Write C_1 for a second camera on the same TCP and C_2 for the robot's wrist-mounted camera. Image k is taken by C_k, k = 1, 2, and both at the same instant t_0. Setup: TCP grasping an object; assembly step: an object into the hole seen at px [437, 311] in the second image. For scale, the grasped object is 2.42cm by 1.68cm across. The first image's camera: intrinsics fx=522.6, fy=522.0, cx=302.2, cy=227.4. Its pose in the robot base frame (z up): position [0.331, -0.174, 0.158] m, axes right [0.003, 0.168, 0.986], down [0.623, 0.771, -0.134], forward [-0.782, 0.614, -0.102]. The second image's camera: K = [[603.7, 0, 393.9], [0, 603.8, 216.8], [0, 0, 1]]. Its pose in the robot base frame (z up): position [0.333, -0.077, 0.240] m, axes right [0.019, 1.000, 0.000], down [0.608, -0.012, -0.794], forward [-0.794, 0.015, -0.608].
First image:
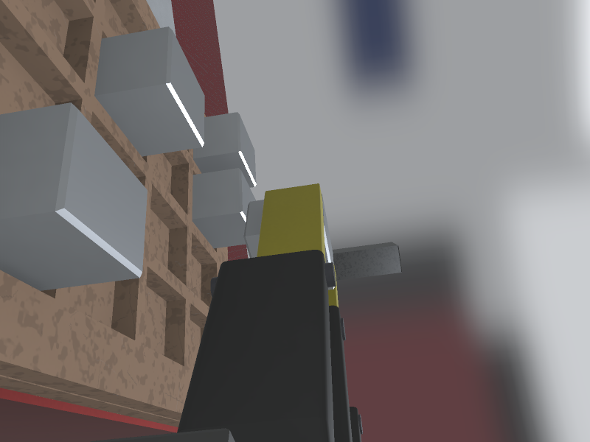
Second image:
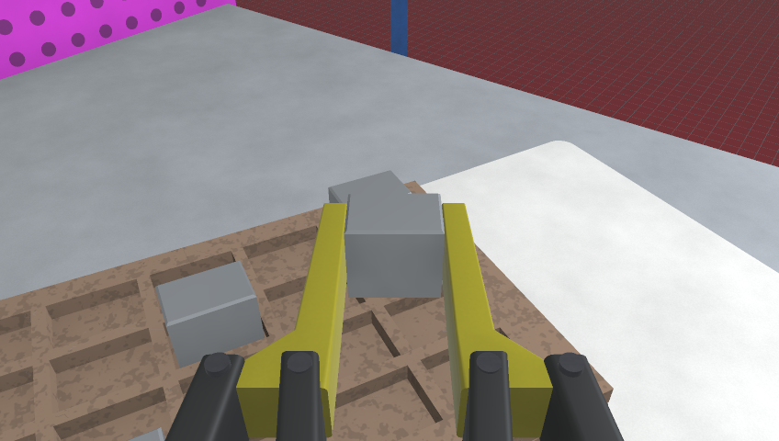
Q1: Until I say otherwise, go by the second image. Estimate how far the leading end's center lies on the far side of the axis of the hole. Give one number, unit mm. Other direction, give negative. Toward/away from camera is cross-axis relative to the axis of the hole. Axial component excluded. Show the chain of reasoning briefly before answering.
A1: The second image: leading end at [394, 277], hole at [437, 311]
The first image: leading end at [254, 250], hole at [205, 275]
Let g be the gap along the axis, d the offset away from the second image's camera, and s the offset to the right in the second image
s ≈ -12.5 mm
In the second image it looks 8.4 mm out along the axis: 0.69 g + 0.72 d + 0.04 s = 8.4
In the first image it looks 15.4 mm out along the axis: 0.96 g + 0.23 d + 0.18 s = 15.4
Solving: g = 20.0 mm, d = -6.8 mm
So: -6.8
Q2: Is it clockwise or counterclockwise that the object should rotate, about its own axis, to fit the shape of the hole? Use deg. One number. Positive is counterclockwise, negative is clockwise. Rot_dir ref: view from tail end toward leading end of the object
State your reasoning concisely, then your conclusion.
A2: Across its leading end, its midline runs from [352, 277] to [436, 277]
Matched to the hole, that would run from [356, 290] to [430, 264]
So it's rolled about 27° clockwise
So: 27
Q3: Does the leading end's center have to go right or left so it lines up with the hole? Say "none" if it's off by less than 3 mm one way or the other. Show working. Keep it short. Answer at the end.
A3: Leading end at [394, 277], hole at [437, 311]
Gap along the axis ≈ 20.2 mm
Pushed straight in, it lands at [394, 328]
Its miss has a component of 42.1 px left
Scale that way ≈ 3.37 px/mm
Offset = 42.1 / 3.37 = 12.5 mm
So: right
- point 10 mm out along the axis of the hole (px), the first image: [234, 271]
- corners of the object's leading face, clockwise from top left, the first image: [247, 205], [264, 261], [261, 295], [243, 237]
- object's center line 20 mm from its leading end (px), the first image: [320, 241]
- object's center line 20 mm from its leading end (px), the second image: [394, 219]
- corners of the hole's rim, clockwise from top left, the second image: [383, 305], [458, 278], [492, 318], [413, 349]
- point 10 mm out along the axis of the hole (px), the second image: [438, 287]
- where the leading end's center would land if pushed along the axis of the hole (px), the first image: [190, 258]
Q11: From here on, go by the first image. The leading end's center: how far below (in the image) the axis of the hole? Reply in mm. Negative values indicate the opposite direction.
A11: -5.7
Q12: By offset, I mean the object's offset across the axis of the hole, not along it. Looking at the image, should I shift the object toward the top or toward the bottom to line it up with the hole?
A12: Shift it toward the bottom of the image.
